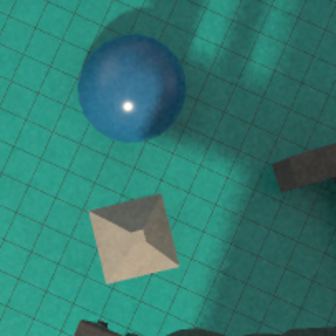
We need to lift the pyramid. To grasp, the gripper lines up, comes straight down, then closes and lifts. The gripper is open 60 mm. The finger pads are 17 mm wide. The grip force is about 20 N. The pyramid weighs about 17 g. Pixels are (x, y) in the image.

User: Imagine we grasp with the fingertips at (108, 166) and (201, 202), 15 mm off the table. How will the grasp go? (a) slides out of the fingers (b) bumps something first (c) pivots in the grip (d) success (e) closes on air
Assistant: e
